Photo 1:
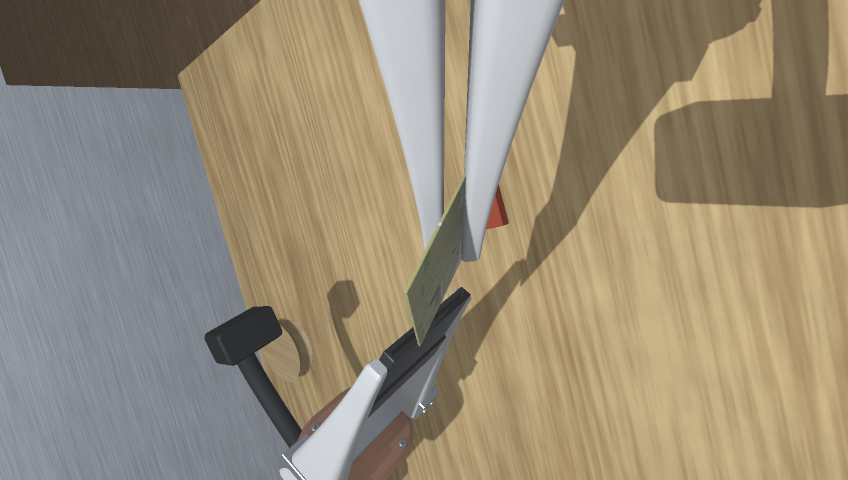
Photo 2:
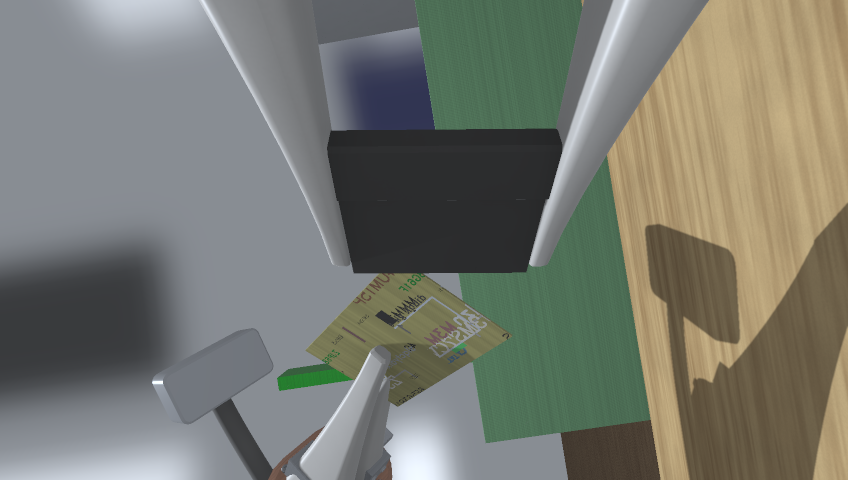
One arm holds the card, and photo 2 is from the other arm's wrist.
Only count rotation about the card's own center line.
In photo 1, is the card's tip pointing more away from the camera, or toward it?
away

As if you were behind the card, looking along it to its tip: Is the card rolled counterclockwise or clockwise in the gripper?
clockwise

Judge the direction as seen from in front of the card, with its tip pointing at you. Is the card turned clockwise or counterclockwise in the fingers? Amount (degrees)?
26 degrees counterclockwise

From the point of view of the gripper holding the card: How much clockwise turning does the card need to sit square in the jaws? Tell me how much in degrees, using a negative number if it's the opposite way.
-26
